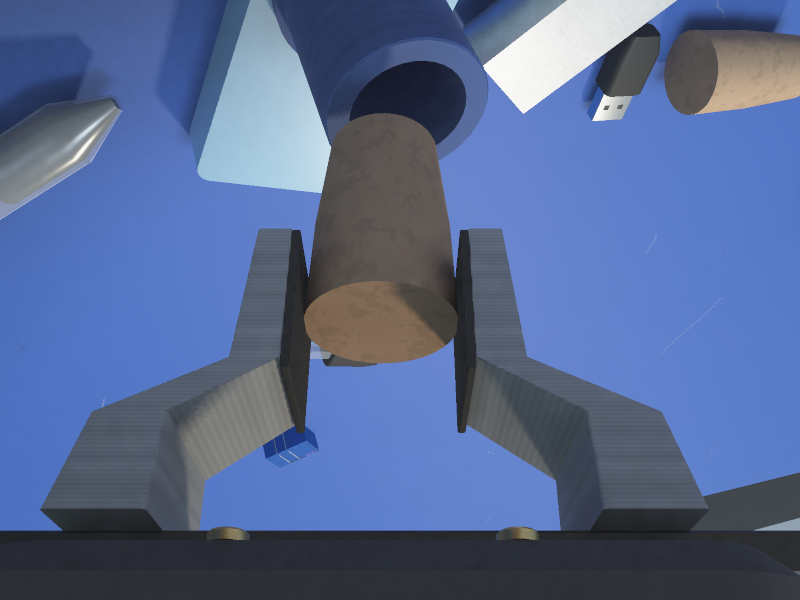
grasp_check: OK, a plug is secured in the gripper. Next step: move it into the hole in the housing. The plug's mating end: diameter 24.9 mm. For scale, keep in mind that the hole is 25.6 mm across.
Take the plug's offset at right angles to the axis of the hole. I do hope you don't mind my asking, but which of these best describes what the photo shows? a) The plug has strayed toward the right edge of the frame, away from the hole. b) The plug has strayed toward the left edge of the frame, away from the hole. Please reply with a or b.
b
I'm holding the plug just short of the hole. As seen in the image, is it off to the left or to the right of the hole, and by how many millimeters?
To the left, 8 mm
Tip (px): x=383, y=152
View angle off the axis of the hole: 44°
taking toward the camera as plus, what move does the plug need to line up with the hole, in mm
-4 mm
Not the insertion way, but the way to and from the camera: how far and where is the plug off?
4 mm too close to the camera
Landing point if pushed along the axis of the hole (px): x=369, y=115
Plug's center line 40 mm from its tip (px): x=381, y=323
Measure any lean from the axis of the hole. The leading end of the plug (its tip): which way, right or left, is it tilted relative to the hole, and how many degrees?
Right, 16°
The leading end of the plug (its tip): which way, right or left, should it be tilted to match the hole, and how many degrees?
Left, 16°
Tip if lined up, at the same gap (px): x=424, y=148
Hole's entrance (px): x=408, y=112
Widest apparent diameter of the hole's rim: 123 px
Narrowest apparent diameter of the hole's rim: 90 px
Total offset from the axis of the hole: 9 mm
